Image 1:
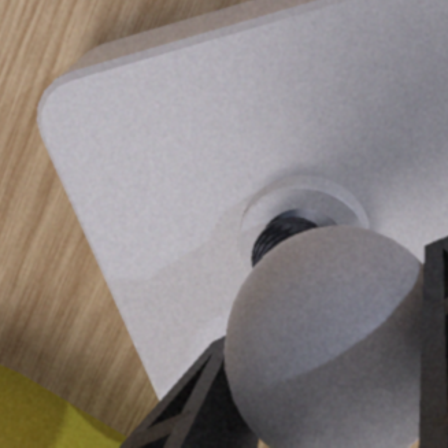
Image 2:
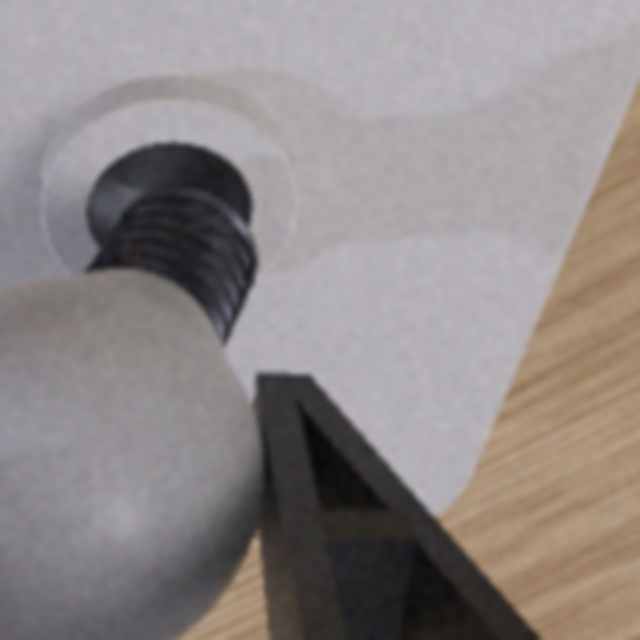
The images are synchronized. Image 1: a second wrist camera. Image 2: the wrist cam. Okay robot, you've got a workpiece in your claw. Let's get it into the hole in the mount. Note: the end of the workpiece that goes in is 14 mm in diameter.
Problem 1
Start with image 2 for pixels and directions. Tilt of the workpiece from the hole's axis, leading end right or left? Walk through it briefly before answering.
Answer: Leading end at (188, 246)
30 mm back along its center line: (75, 456)
If it were straight, that would be at (212, 474)
The difference has a component of 134.7 px left
At about 12.71 px/mm, that's 134.7 / 12.71 = 10.6 mm
Its rear end leans asin(10.6 / 30) = 21° that way, so its leading end points right
Answer: right

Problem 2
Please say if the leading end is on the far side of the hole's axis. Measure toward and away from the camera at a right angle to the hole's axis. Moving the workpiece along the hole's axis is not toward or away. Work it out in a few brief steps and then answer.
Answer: Image 2: leading end at (188, 246), hole at (169, 211)
Image 1: leading end at (289, 253), hole at (303, 247)
Let g be the gap along the axis, d the offset away from image 2's camera, and s the offset to the right in image 2
s ≈ 1.4 mm
In image 2 it looks 3.4 mm out along the axis: 0.58 g + 0.81 d - 0.01 s = 3.4
In image 1 it looks 1.5 mm out along the axis: 0.53 g - 0.61 d + 0.59 s = 1.5
Solving: g = 3.4 mm, d = 1.8 mm
Answer: yes

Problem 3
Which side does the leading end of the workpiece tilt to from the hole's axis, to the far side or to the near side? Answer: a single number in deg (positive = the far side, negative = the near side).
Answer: 3
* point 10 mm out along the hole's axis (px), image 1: (297, 279)
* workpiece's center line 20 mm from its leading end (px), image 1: (317, 304)
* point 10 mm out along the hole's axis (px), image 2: (176, 277)
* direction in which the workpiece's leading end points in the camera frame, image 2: [0.36, -0.51, 0.78]
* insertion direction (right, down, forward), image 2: [0.00, -0.55, 0.84]
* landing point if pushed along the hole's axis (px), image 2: (186, 225)
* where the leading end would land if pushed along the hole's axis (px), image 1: (290, 243)
